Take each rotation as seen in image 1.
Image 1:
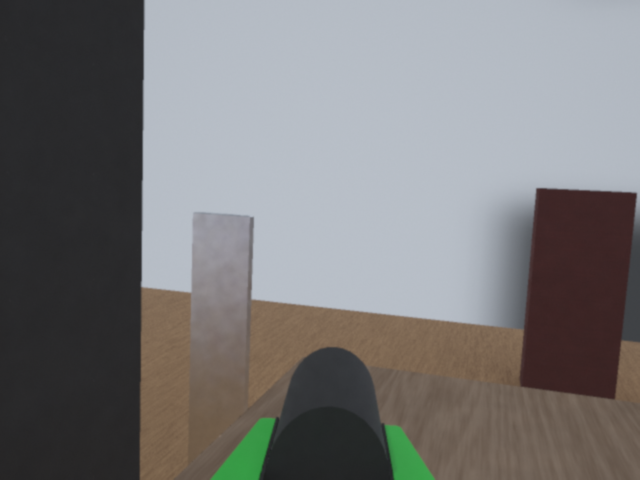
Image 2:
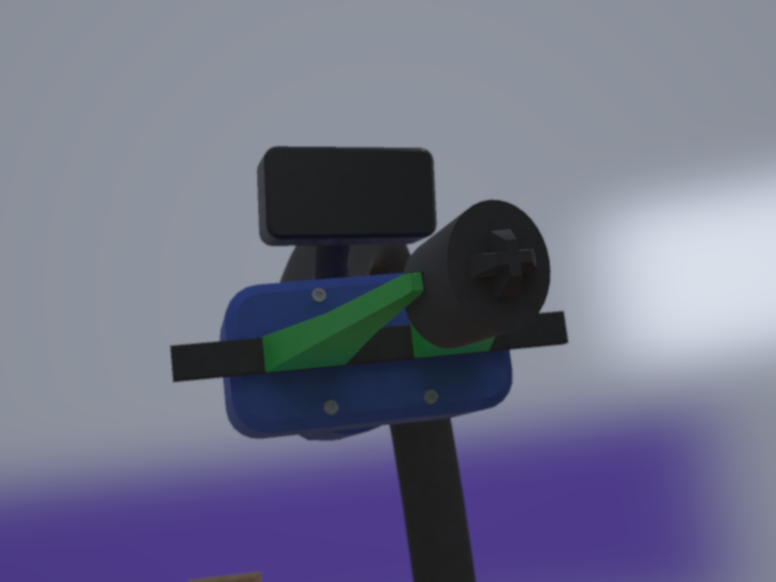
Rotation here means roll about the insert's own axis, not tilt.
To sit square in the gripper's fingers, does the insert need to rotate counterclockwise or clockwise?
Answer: Counterclockwise
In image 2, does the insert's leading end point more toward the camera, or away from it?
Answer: Toward
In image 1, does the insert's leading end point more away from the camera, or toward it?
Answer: Away
